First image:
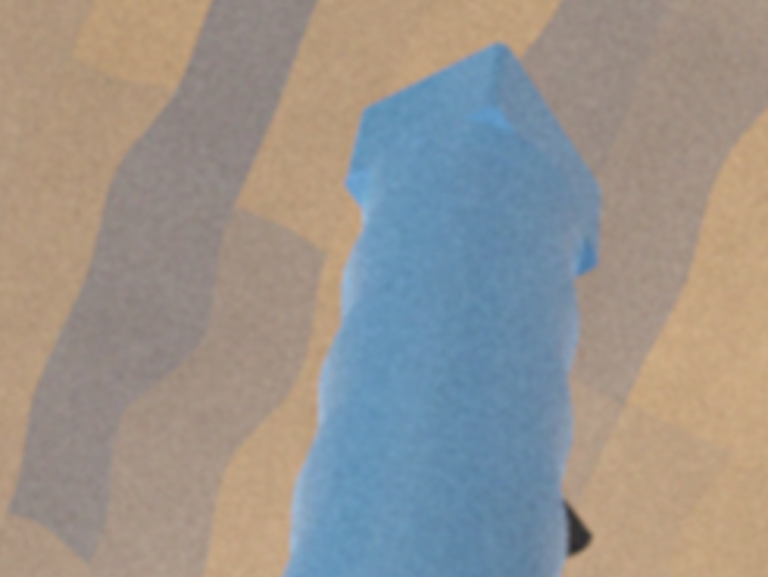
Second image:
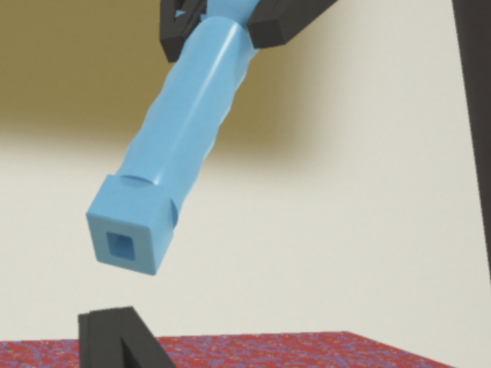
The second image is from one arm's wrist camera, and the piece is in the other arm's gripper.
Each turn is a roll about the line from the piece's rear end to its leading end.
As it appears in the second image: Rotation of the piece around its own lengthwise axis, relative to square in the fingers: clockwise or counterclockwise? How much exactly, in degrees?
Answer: Clockwise, 19.6°
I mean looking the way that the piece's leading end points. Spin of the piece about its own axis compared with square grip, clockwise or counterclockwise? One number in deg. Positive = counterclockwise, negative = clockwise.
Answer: 19.6
